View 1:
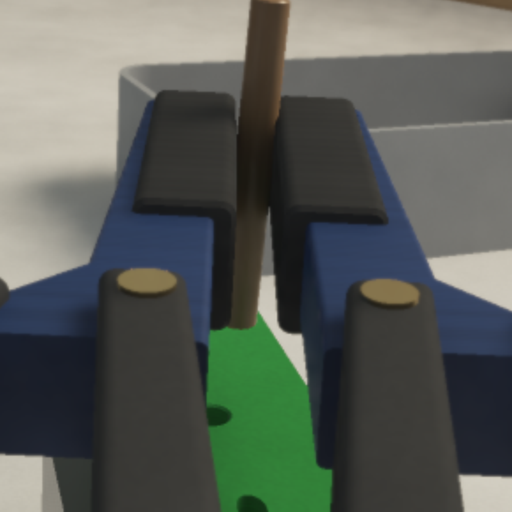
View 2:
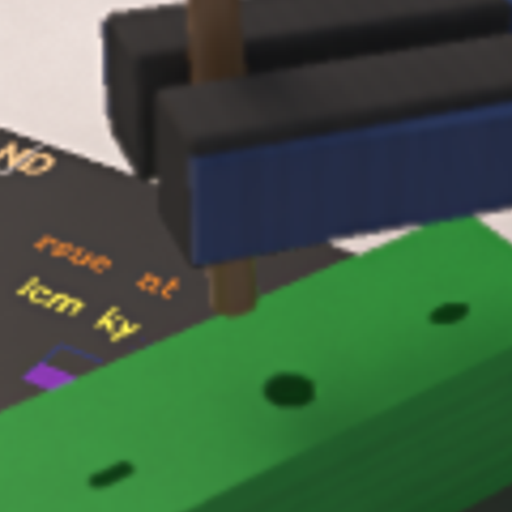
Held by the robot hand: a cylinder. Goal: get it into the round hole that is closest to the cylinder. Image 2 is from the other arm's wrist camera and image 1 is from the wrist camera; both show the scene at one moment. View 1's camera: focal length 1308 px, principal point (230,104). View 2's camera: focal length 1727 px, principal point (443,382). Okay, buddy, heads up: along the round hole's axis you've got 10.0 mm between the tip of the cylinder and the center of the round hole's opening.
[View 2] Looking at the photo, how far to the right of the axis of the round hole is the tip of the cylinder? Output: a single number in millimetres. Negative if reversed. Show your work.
Tip at (234,305), round hole at (290,389)
Gap along the axis ≈ 10.0 mm
Pushed straight in, it lands at (237,382)
Its miss has a component of 52.5 px left
Scale that way ≈ 9.96 px/mm
Offset = 52.5 / 9.96 = 5.3 mm
So: -5.3

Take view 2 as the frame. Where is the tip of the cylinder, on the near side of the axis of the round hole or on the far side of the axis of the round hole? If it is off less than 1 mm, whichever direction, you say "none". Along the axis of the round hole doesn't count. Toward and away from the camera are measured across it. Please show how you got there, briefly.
View 2: tip at (234,305), round hole at (290,389)
View 1: tip at (237,322), round hole at (208,414)
Let g be the gap along the axis, d the offset away from view 2's camera, and s the offset to the right in view 2
s ≈ -5.3 mm
In view 2 it looks 8.3 mm out along the axis: 0.75 g + 0.66 d + 0.01 s = 8.3
In view 1 it looks 3.0 mm across the axis (right is positive): 0.94 d - 0.33 s = 3.0
Solving: g = 10.0 mm, d = 1.3 mm
So: Far side

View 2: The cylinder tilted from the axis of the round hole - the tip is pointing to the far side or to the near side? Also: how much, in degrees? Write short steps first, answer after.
If it were straight, the cylinder would be seen about 52° from end-on
It's seen about 54° from end-on
Its top leans 54 - 52 = 2° to the far side, so its tip points to the near side
So: 2° to the near side
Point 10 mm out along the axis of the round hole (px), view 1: (212,337)
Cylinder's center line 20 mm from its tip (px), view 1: (253,164)
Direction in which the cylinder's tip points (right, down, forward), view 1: [-0.09, 0.97, 0.24]
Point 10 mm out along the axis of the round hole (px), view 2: (288,311)
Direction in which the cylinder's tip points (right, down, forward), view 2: [-0.02, 0.78, 0.62]
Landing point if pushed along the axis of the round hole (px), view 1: (233,398)

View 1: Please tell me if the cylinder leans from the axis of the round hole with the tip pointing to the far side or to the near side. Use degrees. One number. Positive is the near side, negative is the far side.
0
